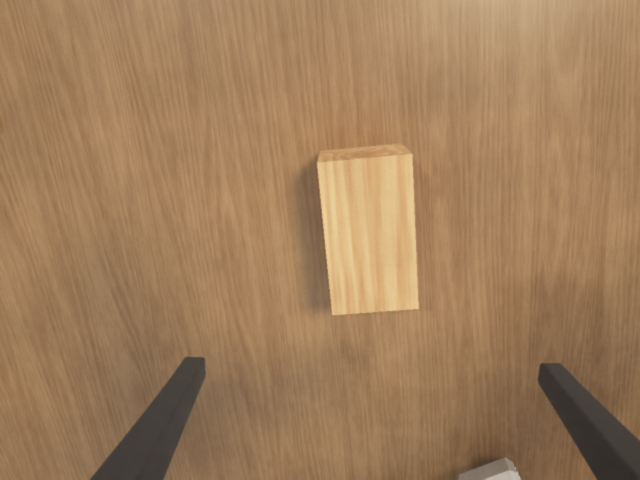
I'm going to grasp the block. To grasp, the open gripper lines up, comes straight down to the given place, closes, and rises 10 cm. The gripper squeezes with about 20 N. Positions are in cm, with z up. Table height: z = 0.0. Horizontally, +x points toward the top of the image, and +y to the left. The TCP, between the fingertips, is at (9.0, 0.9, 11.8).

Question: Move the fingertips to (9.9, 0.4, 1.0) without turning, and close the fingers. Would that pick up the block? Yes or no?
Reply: Yes

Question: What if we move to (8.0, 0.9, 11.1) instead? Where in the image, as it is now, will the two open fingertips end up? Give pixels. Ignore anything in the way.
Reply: (214, 383) and (526, 388)
